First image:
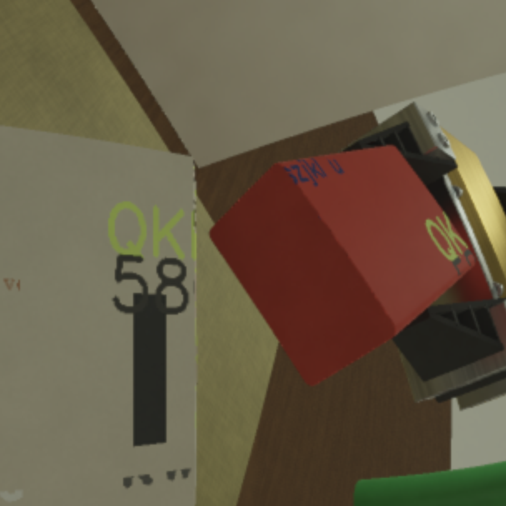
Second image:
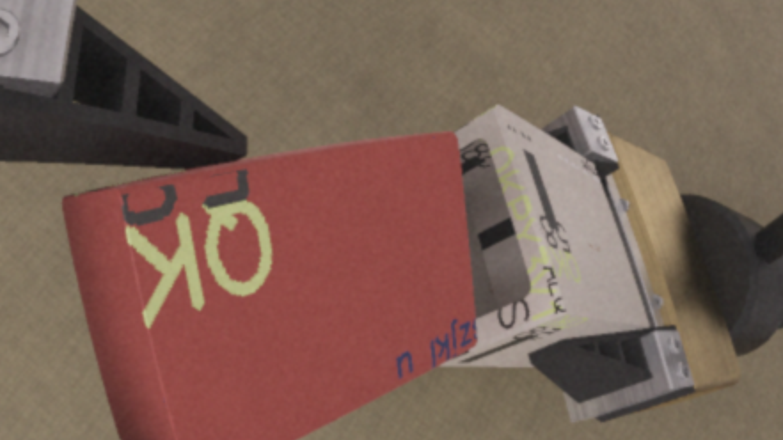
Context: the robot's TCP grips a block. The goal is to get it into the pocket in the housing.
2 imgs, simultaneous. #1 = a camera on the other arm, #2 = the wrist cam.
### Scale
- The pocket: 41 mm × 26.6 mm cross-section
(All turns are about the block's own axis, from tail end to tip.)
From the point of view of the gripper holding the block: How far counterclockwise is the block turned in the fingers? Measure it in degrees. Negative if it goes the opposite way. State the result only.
-6.6
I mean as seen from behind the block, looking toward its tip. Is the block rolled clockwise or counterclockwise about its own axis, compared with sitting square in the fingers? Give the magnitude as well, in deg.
clockwise, 6.6°
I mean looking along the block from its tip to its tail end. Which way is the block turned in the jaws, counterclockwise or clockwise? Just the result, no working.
counterclockwise
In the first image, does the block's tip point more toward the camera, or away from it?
toward
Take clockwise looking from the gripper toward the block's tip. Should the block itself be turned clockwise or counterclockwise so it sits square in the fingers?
counterclockwise
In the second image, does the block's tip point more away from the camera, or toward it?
away
